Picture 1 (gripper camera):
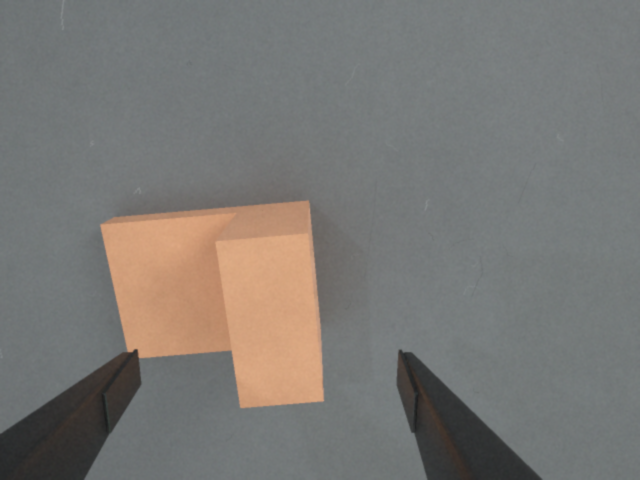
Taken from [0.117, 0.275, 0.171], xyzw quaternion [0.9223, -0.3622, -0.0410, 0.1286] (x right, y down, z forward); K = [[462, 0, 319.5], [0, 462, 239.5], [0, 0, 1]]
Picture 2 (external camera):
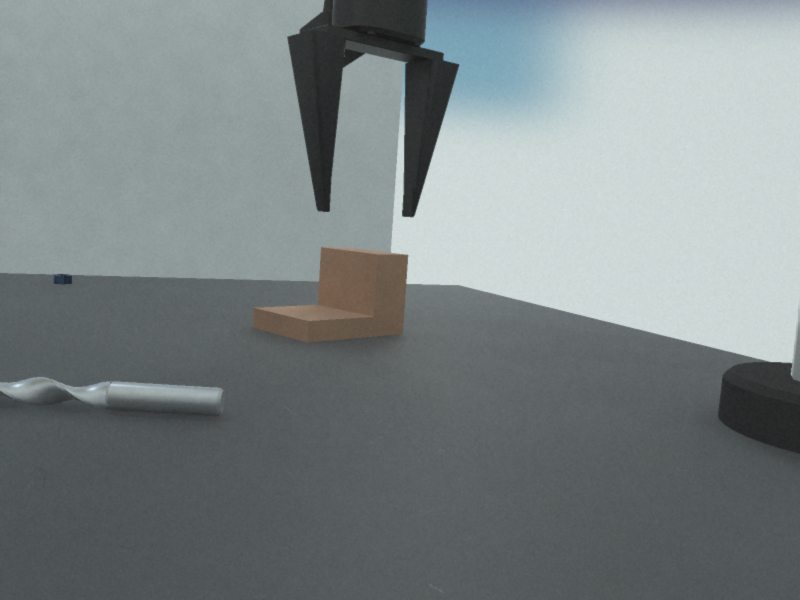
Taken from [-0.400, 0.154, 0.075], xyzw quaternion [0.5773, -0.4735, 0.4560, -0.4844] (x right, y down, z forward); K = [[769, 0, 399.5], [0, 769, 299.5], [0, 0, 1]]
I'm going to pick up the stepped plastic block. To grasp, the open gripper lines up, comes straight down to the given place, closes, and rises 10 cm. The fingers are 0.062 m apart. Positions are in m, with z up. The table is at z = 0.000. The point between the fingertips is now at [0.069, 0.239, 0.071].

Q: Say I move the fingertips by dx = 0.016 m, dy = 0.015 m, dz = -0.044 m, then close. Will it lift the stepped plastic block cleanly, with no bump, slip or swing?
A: Yes
